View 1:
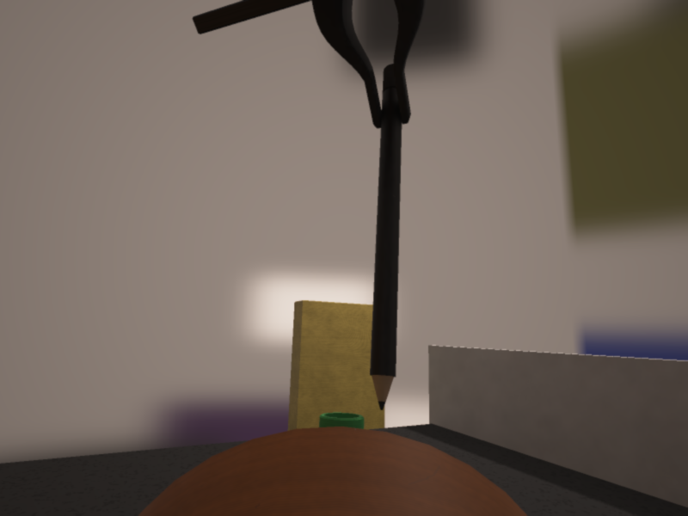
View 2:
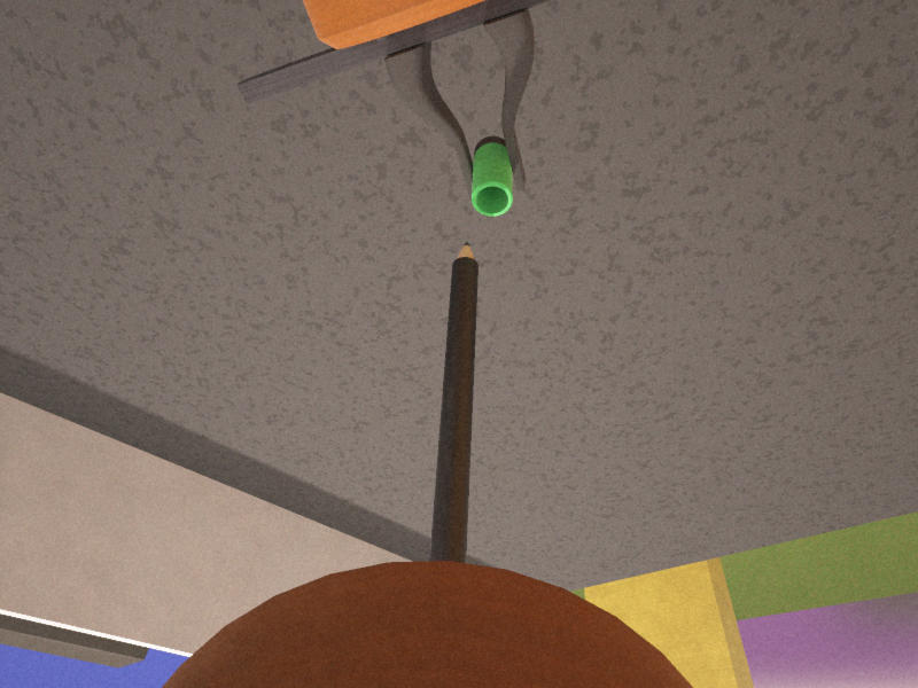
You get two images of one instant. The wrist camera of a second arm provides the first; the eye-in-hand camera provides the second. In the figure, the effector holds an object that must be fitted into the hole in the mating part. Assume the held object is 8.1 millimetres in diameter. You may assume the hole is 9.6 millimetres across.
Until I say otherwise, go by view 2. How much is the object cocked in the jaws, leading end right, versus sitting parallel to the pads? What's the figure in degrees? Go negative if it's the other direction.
0
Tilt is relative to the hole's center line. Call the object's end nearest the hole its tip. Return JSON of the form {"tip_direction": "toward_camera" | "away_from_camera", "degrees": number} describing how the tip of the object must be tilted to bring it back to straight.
{"tip_direction": "away_from_camera", "degrees": 6}
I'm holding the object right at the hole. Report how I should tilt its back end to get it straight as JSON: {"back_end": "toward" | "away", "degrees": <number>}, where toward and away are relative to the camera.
{"back_end": "toward", "degrees": 6}
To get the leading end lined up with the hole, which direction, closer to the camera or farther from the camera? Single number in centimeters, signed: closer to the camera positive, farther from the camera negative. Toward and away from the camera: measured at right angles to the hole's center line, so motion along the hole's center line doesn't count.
1.60
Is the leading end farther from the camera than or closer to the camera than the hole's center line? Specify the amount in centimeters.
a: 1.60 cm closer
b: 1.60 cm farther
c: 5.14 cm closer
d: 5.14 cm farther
b
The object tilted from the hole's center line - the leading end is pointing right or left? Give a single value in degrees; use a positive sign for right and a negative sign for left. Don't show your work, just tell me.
0
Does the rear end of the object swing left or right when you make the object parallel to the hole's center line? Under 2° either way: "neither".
neither
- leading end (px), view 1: (381, 410)
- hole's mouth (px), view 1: (341, 415)
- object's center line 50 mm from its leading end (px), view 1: (386, 254)
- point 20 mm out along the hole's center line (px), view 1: (344, 339)
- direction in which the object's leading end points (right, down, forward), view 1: [-0.07, 0.94, -0.33]
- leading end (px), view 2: (466, 242)
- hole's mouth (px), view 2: (492, 200)
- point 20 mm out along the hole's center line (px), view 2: (491, 245)
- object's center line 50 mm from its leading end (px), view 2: (458, 380)
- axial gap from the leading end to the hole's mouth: 0.02 cm
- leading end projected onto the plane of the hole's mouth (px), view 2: (466, 242)
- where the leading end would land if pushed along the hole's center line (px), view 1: (381, 410)
